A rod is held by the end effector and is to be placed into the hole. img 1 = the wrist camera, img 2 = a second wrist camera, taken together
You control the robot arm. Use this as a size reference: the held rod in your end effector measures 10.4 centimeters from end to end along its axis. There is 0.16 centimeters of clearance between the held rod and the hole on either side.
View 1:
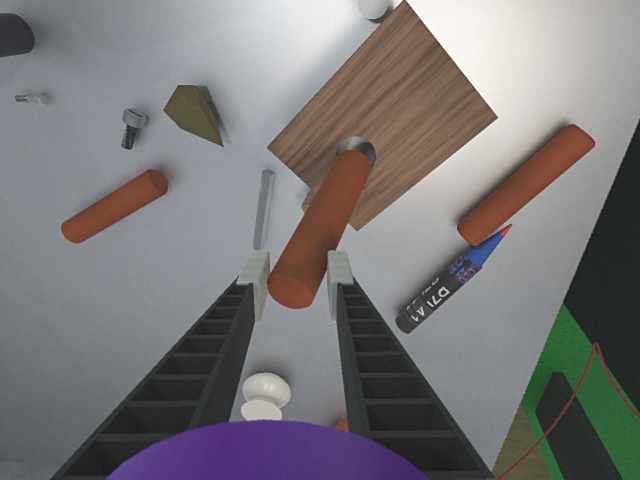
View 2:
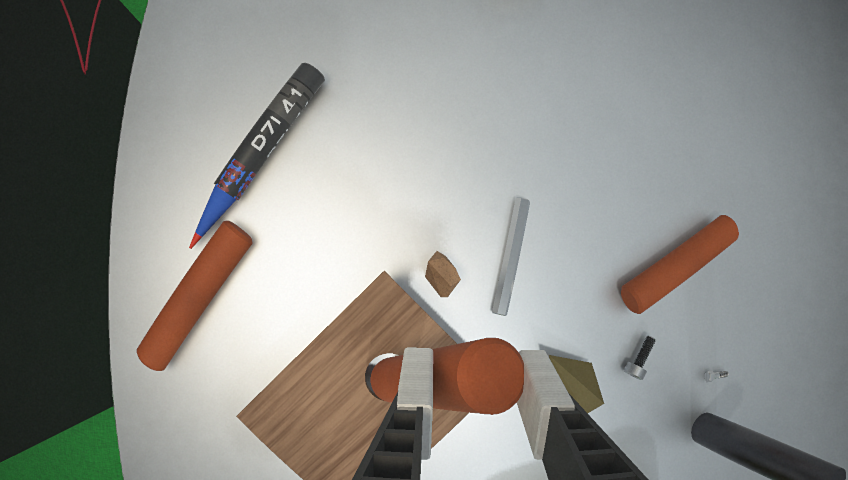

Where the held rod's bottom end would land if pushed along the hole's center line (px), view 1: [354, 158]
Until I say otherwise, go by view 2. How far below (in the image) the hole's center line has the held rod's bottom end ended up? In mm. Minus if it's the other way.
-1.4
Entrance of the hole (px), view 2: [389, 377]
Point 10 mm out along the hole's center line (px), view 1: [355, 162]
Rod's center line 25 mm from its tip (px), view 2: [407, 379]
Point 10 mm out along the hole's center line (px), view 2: [390, 382]
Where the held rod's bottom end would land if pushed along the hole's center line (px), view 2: [391, 375]
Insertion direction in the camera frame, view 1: [0.09, -0.52, 0.85]
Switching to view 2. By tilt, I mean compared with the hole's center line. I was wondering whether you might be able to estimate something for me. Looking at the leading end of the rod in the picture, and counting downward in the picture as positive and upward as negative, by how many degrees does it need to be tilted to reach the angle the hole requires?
-13°
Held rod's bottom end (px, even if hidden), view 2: [391, 379]
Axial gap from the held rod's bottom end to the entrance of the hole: 10.0 mm
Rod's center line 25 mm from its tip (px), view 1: [341, 188]
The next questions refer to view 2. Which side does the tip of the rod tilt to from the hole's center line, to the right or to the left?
Left
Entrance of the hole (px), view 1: [355, 156]
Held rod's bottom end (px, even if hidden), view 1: [354, 164]
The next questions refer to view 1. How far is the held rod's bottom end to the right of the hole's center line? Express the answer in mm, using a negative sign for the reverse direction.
-0.8
